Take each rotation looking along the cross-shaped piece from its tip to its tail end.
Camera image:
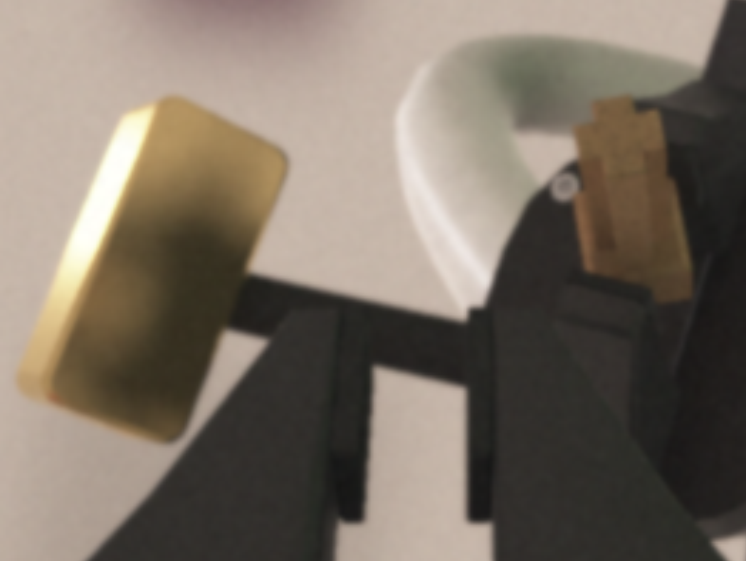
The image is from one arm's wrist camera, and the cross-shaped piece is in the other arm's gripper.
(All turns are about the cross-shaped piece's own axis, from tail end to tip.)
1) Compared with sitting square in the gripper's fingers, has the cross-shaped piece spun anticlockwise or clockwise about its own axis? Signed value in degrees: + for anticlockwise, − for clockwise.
27
